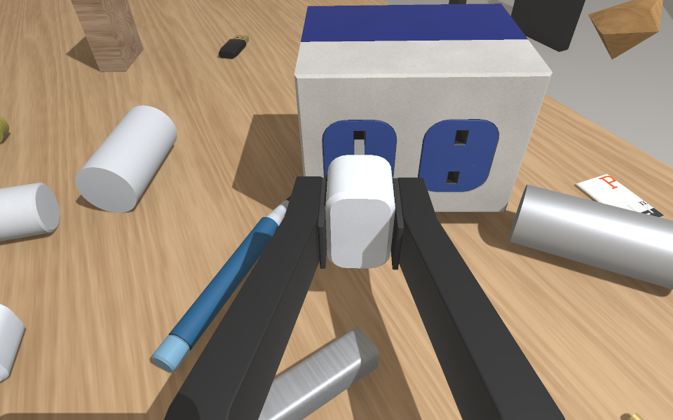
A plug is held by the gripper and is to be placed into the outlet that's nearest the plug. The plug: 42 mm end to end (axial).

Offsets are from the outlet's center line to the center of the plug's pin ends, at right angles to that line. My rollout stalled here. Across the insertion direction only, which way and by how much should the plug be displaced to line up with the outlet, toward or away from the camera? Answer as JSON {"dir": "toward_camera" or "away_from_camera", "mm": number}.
{"dir": "away_from_camera", "mm": 1}

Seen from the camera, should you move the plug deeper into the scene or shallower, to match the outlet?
Deeper

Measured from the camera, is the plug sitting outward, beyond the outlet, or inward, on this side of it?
Inward
